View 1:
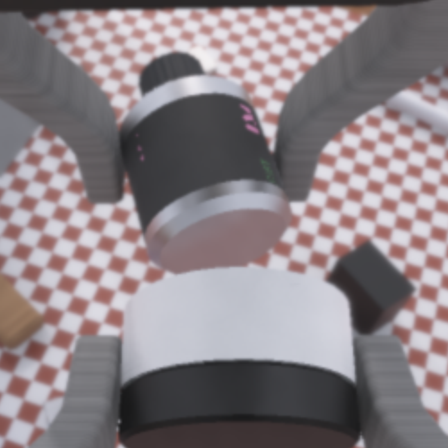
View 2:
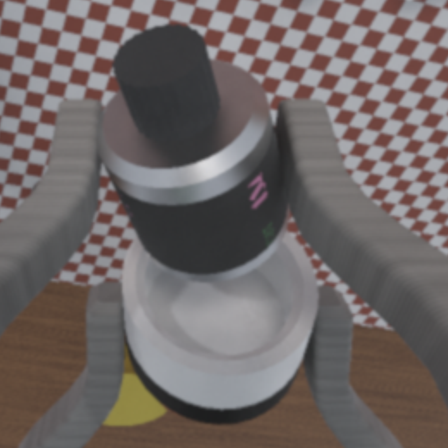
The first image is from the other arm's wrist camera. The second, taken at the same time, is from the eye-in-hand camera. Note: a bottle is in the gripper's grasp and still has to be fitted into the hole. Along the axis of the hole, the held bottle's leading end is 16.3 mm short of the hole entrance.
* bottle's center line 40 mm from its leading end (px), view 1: (174, 87)
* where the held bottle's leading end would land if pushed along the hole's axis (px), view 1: (224, 322)
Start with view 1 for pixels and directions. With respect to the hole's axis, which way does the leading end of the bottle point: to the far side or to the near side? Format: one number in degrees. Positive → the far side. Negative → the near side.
1
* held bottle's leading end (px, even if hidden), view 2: (213, 219)
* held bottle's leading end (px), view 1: (223, 245)
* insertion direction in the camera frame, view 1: [-0.01, 0.93, -0.37]
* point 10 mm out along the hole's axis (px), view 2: (221, 250)
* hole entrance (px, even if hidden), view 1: (234, 316)
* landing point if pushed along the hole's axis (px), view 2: (208, 266)
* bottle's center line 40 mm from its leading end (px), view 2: (162, 68)
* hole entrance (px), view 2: (218, 278)
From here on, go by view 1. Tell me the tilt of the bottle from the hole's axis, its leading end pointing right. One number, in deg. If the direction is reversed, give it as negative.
15
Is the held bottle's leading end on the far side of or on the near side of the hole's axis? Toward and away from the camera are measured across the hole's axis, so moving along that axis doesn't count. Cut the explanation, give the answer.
far side
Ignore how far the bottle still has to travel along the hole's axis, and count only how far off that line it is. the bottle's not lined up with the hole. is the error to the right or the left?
to the left
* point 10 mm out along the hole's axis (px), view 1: (233, 267)
